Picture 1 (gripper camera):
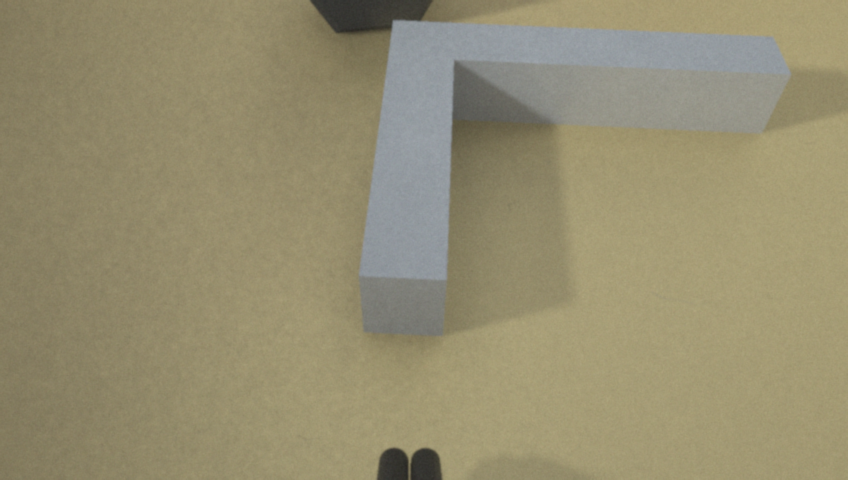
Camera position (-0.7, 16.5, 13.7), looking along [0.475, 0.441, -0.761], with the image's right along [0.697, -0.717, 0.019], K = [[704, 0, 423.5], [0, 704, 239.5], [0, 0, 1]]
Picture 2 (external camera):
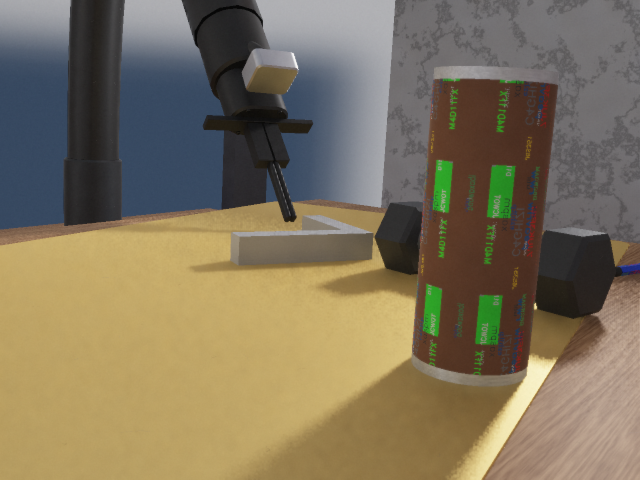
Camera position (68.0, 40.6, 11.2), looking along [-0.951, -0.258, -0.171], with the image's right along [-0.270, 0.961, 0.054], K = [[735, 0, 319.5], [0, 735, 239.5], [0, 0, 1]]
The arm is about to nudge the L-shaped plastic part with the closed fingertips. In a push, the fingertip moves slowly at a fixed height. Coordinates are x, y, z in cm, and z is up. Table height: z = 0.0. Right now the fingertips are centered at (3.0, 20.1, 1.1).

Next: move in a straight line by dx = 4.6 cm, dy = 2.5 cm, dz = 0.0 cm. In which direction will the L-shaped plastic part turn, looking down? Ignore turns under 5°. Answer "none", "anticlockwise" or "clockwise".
none

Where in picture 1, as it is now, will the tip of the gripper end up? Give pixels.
(473, 258)

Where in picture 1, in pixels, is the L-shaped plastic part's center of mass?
(517, 116)

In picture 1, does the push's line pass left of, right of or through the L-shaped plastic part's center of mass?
Through it

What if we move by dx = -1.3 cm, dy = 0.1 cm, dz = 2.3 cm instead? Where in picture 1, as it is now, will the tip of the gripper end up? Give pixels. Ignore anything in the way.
(341, 465)

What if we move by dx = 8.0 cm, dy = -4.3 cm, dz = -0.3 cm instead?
(814, 355)
